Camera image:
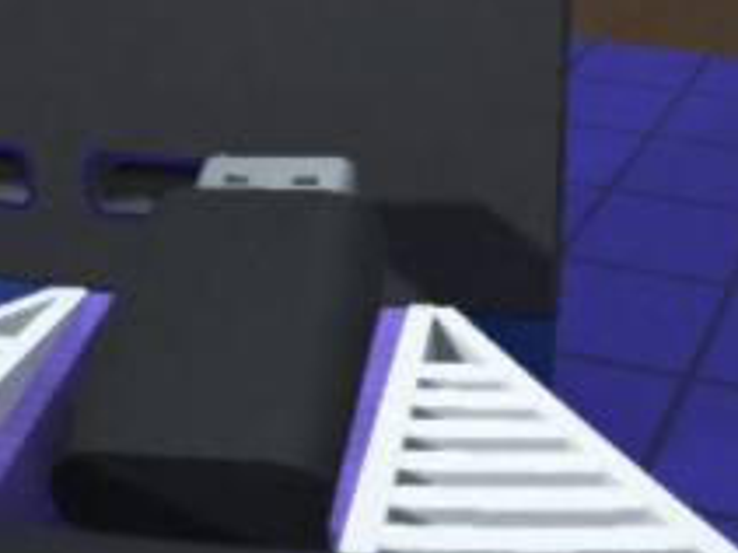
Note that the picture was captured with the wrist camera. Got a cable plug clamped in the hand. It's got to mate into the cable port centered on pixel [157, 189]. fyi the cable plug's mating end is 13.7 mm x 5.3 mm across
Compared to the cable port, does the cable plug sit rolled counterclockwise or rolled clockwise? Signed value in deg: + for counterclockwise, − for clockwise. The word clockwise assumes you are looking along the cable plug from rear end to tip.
+2

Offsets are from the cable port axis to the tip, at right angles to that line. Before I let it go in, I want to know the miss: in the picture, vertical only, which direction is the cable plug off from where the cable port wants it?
Up

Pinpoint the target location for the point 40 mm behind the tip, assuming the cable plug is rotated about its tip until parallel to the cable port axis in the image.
(160, 435)

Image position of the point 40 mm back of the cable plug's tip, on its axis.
(195, 509)

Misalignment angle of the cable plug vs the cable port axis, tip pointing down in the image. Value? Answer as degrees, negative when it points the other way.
-9

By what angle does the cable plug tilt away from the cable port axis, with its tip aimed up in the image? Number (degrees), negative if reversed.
+9

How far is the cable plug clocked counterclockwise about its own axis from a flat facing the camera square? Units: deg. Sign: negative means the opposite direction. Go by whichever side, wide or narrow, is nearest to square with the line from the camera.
+18

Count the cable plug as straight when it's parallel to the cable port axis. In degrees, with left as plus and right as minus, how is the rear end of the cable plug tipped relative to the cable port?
-2°

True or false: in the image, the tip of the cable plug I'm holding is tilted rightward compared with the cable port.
False

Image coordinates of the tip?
(280, 181)

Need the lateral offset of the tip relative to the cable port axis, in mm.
16.3 mm
